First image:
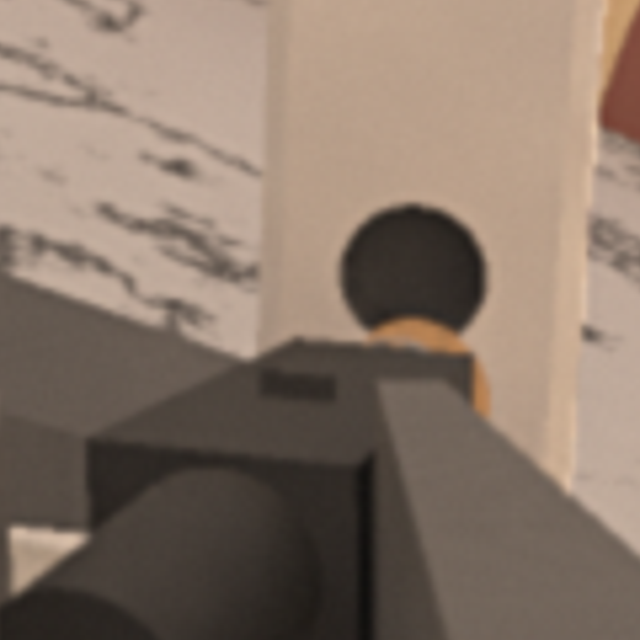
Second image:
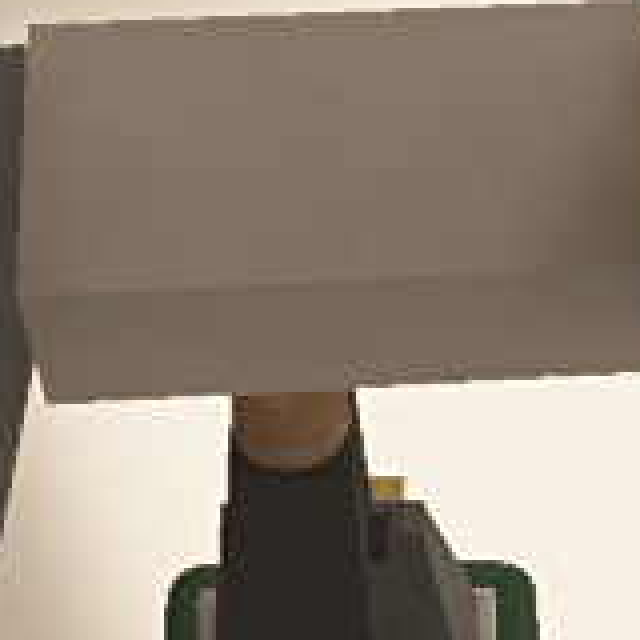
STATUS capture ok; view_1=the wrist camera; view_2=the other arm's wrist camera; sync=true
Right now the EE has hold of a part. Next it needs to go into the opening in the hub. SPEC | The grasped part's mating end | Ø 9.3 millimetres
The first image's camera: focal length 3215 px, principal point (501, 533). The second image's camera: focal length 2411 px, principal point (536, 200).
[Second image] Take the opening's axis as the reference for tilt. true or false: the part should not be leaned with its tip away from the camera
true
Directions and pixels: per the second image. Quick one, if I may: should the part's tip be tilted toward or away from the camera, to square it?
Toward
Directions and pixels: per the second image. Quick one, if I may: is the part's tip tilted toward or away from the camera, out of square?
Away
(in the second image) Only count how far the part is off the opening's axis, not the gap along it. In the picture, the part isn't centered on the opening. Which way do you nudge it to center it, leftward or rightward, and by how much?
Rightward, 2.4 mm
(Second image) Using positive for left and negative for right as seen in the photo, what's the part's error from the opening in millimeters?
+2.4 mm
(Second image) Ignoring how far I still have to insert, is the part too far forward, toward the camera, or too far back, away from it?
It's too far back.
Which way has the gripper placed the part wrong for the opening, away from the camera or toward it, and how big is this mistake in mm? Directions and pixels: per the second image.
Away from the camera, 2.1 mm.
